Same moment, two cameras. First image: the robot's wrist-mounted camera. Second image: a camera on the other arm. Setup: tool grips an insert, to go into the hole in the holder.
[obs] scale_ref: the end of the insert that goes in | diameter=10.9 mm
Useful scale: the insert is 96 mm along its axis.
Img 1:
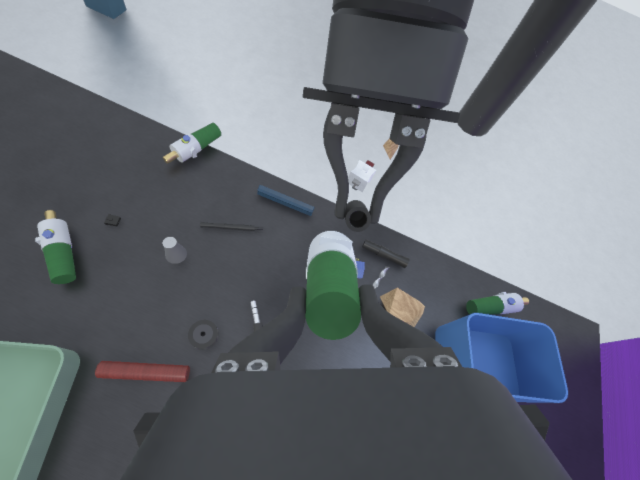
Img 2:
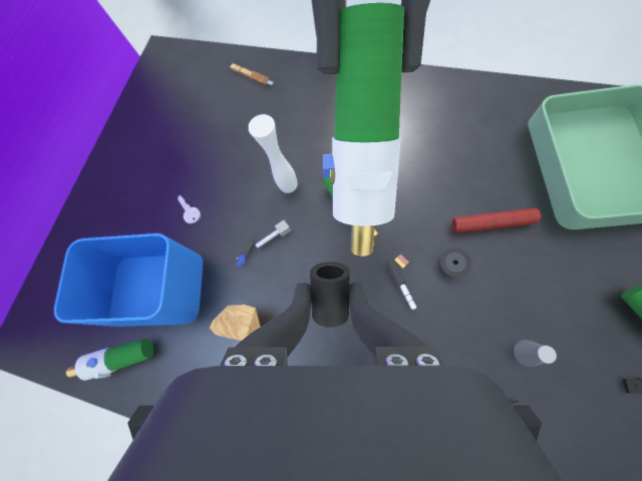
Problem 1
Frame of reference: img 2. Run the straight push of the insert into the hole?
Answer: Not yet. Shift the insert 14.9 mm to the left and 20.0 mm toward the viewer. Then slide it straight in.
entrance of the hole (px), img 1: [358, 219]
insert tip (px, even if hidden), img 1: [330, 242]
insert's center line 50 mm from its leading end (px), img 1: [331, 271]
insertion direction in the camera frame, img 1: [0.02, -0.34, 0.94]
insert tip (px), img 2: [361, 250]
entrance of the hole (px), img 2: [329, 271]
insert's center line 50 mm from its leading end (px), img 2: [365, 145]
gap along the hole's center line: 0.2 mm
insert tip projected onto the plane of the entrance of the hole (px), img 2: [361, 251]
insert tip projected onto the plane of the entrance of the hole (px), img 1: [330, 242]
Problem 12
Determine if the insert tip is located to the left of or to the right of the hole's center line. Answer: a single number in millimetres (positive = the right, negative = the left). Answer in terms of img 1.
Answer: -21.6
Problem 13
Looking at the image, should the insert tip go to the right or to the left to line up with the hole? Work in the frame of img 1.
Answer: right
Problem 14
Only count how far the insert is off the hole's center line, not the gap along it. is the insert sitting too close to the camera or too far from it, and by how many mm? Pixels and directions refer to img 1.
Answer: too far from the camera, 12.4 mm
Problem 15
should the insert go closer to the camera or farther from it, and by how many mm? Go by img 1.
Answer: closer to the camera, 12.4 mm
